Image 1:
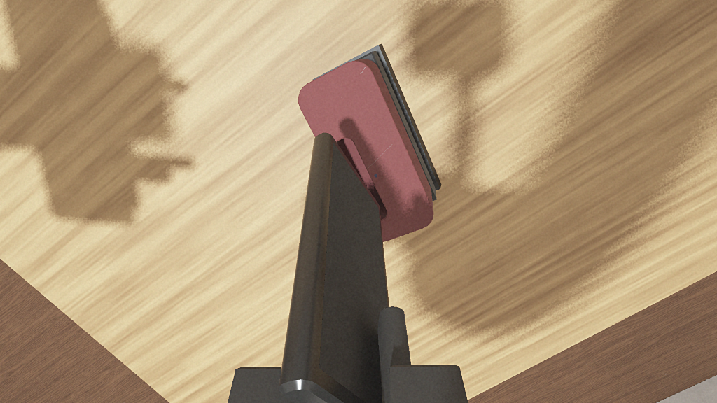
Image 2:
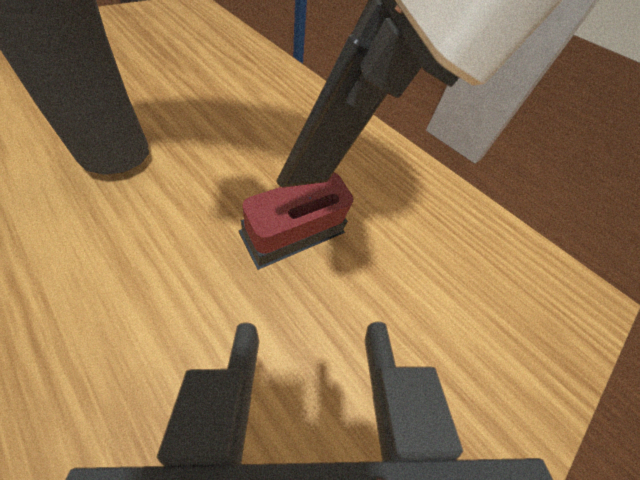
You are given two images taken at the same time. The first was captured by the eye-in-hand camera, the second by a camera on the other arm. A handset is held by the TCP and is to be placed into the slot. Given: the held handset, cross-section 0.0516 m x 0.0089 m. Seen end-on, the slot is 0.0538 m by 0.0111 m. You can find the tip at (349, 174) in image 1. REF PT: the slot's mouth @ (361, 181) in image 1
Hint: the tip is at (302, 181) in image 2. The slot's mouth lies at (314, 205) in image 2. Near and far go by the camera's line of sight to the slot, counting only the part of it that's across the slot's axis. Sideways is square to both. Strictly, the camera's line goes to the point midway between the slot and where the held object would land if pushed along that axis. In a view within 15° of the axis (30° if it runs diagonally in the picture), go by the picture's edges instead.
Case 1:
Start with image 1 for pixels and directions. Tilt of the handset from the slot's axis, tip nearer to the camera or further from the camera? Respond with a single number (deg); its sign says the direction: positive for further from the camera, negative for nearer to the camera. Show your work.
Tip at (349, 174)
50 mm back along its center line: (349, 254)
If it were straight, that would be at (325, 220)
The difference has a component of 25.0 px further from the camera
At about 2.41 px/mm, that's 25.0 / 2.41 = 10.4 mm
Its back end leans asin(10.4 / 50) = 12° that way, so its tip points nearer to the camera
So: -12
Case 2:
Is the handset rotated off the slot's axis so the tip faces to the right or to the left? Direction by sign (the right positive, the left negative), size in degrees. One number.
-15
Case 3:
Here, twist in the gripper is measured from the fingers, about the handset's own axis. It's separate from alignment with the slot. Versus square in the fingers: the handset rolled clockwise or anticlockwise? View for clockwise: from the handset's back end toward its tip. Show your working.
Across its tip, its midline runs from (343, 177) to (354, 172)
Square in the fingers, that would run from (342, 174) to (355, 174)
So it's rolled about 30° anticlockwise
So: anticlockwise
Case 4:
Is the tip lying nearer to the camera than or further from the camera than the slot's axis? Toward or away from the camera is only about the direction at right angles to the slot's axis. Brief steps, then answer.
Image 1: tip at (349, 174), slot at (361, 181)
Image 2: tip at (302, 181), slot at (314, 205)
Let g be the gap along the axis, d the offset away from image 1's camera, and s the offset to the right in image 1
s ≈ -7.4 mm
In image 1 it looks -0.6 mm out along the axis: 0.36 g + 0.93 d + 0.05 s = -0.6
In image 2 it looks 15.4 mm out along the axis: 0.57 g - 0.08 d + 0.82 s = 15.4
Solving: g = 35.7 mm, d = -14.1 mm
So: nearer
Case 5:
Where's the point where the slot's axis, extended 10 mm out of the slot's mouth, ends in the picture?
(359, 187)
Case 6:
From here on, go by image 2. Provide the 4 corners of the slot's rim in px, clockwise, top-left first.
(286, 210), (335, 192), (341, 201), (291, 219)
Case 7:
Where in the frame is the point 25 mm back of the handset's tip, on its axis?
(316, 159)
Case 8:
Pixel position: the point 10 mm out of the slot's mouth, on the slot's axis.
(316, 199)
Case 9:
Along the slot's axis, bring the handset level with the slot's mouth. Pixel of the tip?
(297, 205)
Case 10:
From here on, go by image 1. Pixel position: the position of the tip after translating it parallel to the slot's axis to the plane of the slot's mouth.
(359, 154)
